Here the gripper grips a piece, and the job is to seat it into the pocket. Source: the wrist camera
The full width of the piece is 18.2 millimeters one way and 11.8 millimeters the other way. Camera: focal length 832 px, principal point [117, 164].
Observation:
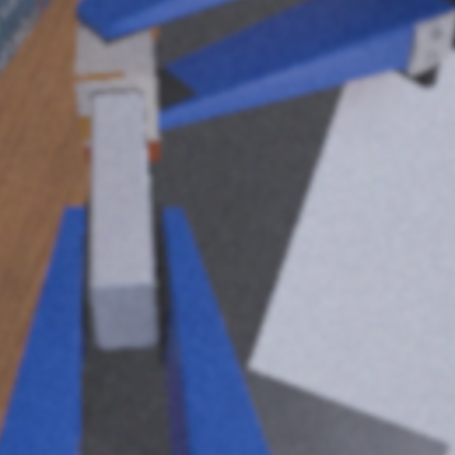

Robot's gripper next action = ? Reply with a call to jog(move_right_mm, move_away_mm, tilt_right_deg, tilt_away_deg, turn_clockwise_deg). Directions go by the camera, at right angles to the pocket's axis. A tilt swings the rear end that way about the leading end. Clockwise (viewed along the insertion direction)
jog(-0.1, 0.0, 0, 0, 0)
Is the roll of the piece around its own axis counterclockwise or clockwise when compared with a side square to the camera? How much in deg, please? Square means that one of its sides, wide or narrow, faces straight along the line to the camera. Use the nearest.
Counterclockwise, 3°
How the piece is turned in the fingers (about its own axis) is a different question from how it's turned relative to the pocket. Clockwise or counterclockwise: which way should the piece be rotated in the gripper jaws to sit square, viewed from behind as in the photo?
Clockwise
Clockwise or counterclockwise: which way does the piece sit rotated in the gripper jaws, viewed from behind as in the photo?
Counterclockwise
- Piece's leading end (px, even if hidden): [119, 123]
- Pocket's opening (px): [119, 122]
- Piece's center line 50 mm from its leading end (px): [123, 279]
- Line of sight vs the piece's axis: 36°
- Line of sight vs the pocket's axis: 36°
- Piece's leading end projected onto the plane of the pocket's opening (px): [119, 122]
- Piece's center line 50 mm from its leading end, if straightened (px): [124, 279]
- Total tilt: 0°
